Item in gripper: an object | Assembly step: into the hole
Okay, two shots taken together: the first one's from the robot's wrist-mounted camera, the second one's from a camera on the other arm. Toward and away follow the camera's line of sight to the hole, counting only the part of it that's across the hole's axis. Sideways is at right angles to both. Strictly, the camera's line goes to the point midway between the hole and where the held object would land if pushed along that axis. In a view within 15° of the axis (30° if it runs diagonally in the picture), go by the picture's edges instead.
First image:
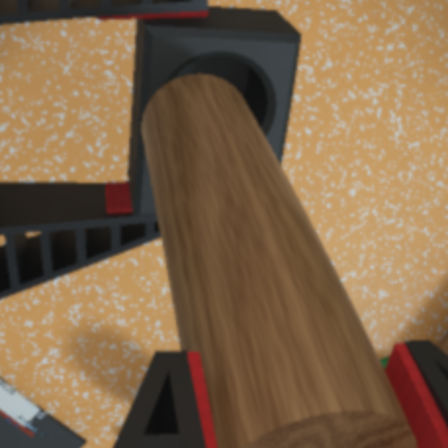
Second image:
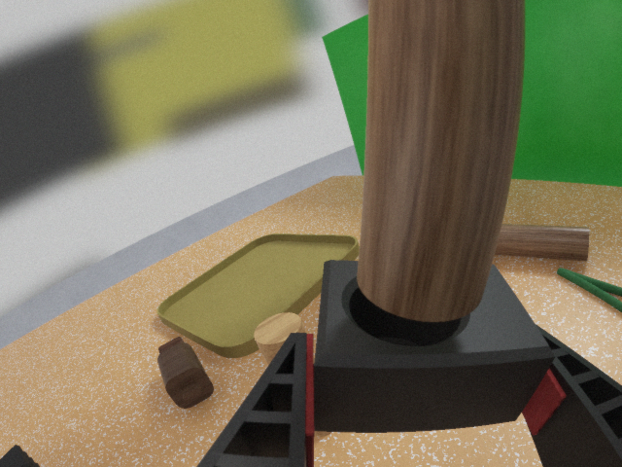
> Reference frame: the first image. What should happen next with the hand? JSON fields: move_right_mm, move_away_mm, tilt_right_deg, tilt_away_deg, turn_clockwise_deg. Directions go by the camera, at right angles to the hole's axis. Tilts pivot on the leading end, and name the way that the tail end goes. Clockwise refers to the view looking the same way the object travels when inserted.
{"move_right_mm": 6.8, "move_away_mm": 3.3, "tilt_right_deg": 0, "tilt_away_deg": 0, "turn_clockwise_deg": 0}
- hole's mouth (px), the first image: (217, 109)
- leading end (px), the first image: (196, 125)
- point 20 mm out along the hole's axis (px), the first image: (232, 141)
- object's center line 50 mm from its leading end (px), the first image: (234, 233)
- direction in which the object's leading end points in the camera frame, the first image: [0.01, -0.48, 0.88]
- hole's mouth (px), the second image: (407, 300)
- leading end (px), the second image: (420, 280)
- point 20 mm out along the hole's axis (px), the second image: (419, 228)
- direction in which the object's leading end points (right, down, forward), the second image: [0.00, 0.91, 0.43]
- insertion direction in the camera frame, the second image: [0.00, 0.91, 0.43]
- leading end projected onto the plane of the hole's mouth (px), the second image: (412, 319)
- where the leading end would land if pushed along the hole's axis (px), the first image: (190, 109)
